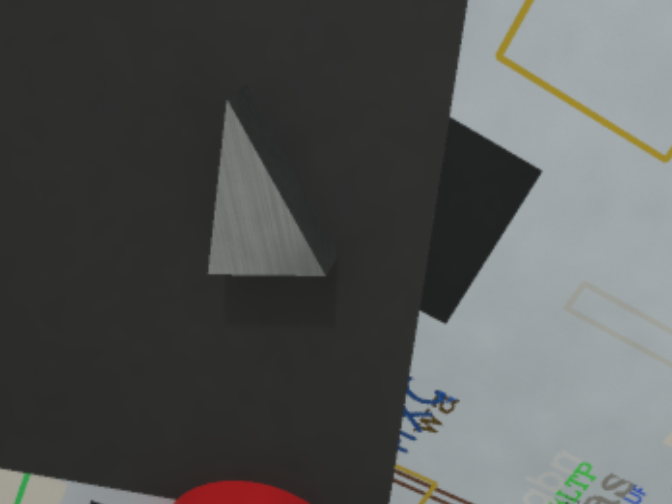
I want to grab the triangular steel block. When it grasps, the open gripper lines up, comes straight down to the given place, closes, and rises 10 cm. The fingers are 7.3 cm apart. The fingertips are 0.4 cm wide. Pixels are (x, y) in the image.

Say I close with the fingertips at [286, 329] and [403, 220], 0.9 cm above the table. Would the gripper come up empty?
Yes
